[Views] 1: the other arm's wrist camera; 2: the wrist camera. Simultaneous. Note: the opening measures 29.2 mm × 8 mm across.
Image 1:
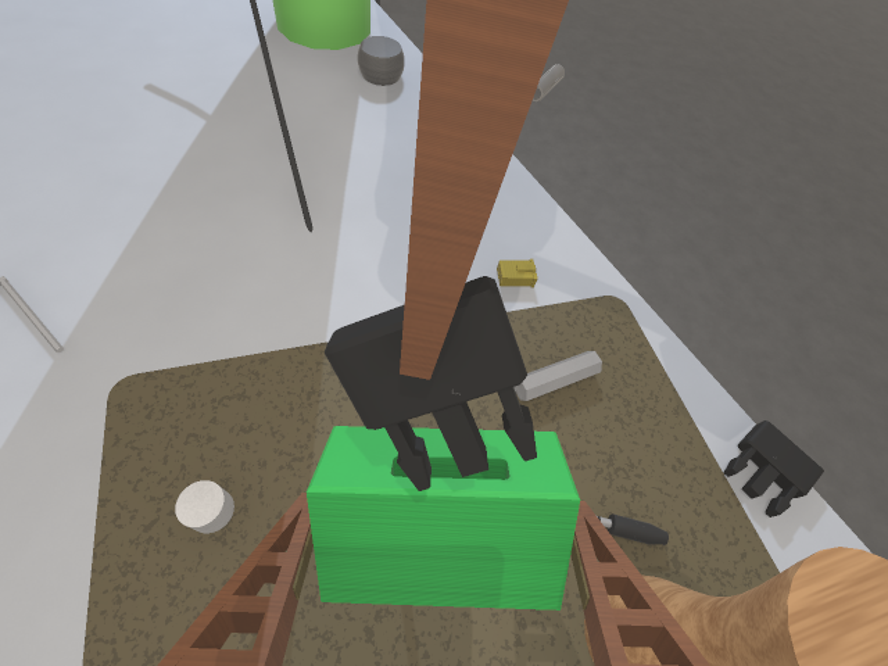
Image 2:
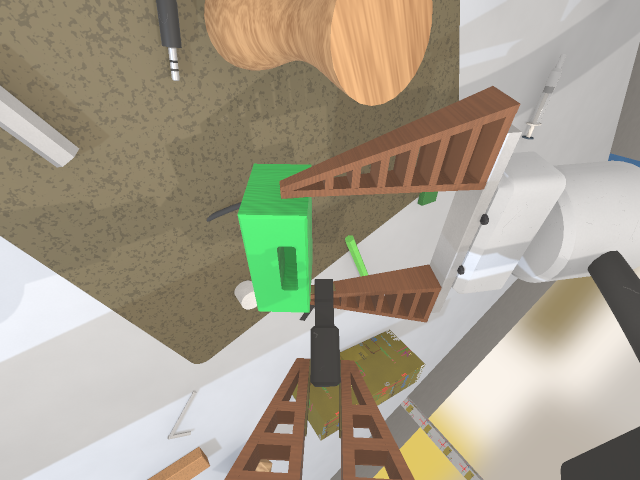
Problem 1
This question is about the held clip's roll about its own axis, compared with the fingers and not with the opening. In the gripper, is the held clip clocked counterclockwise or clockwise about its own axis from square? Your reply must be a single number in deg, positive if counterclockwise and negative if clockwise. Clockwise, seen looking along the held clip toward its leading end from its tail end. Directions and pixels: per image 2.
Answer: -1

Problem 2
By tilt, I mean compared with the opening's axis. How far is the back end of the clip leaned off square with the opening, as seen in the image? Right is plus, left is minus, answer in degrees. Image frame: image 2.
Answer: 4°

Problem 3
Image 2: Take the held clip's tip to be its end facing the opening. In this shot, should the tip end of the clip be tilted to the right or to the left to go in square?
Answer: It should be tilted to the right.

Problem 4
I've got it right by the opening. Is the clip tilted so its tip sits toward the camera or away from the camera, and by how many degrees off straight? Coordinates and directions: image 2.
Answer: Tip toward the camera, 22°

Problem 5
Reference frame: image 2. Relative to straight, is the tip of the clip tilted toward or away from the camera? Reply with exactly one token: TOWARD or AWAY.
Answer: TOWARD

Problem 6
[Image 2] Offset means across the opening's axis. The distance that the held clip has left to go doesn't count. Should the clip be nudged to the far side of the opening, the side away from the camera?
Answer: Yes
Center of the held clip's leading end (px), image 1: [475, 463]
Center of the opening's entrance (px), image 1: [450, 467]
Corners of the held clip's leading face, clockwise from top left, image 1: [419, 469], [531, 436], [537, 457], [417, 491]
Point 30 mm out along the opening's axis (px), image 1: [453, 359]
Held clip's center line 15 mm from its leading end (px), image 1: [449, 406]
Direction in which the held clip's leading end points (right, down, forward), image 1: [0.36, 0.84, 0.40]
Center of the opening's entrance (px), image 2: [288, 270]
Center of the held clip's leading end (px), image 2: [323, 288]
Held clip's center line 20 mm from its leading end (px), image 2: [324, 339]
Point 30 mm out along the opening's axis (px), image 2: [280, 329]
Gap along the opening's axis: 14.0 mm
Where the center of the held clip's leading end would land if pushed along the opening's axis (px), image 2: [323, 263]
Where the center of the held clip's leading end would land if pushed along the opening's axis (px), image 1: [472, 515]

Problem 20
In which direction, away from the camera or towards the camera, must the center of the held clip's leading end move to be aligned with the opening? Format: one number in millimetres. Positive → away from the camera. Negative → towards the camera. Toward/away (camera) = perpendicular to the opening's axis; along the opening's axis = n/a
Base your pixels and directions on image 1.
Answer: 15.5

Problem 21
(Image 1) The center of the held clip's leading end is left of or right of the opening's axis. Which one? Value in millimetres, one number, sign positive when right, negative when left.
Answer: 5.7
